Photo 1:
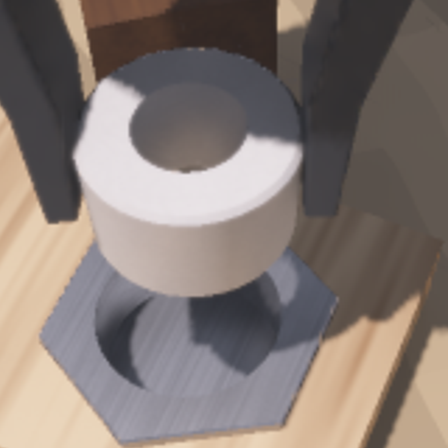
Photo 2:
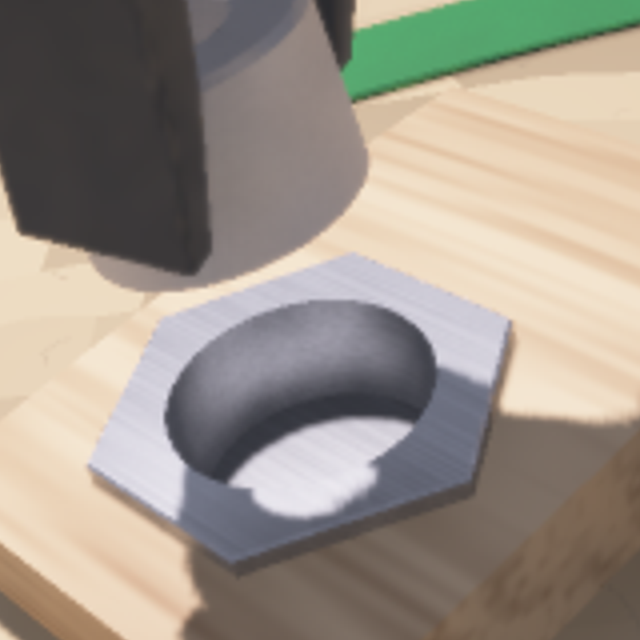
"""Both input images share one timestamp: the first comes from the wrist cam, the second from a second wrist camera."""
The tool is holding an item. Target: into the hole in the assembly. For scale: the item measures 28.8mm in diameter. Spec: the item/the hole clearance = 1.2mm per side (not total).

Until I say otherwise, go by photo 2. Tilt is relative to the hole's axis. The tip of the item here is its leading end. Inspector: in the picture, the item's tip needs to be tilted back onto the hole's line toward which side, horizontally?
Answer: Left

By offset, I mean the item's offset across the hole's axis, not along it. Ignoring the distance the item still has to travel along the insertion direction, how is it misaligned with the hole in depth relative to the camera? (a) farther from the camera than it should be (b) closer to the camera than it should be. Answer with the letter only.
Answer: b

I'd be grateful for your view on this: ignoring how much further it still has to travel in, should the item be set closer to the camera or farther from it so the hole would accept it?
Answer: farther

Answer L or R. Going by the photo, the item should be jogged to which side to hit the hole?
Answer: R

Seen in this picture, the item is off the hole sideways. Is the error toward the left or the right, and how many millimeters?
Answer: Toward the left, 1.0 mm
